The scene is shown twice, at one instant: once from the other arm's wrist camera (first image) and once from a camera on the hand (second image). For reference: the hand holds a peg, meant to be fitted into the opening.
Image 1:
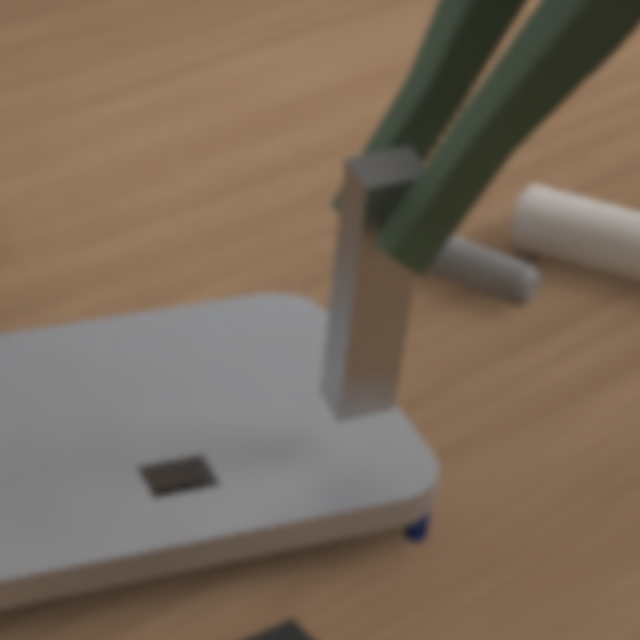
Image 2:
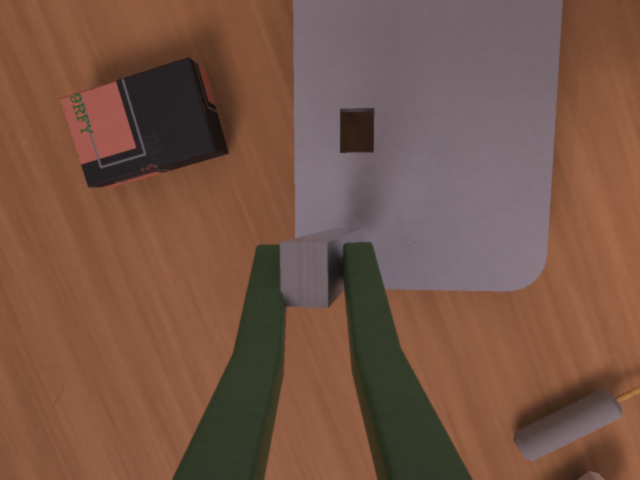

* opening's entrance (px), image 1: (178,476)
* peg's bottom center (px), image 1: (356,400)
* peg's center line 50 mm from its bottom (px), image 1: (385,188)
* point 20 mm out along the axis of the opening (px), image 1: (178,392)
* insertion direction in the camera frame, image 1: [-0.04, 0.72, 0.70]
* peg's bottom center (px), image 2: (349,248)
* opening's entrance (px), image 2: (357,130)
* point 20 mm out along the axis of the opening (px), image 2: (356,121)
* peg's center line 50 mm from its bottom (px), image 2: (309,271)
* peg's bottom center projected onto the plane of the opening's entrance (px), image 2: (350,243)
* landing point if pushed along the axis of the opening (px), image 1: (351,449)
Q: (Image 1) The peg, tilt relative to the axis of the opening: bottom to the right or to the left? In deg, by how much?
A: left, 1°
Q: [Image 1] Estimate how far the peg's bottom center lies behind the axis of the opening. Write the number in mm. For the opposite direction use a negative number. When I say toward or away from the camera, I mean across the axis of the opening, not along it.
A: 12.5
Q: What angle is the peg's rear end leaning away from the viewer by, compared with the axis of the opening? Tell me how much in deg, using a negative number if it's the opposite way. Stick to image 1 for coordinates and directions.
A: -8
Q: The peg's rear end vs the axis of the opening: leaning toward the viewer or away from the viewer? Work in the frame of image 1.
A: toward
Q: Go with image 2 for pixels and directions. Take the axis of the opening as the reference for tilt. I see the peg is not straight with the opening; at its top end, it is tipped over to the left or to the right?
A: It is tipped to the left.
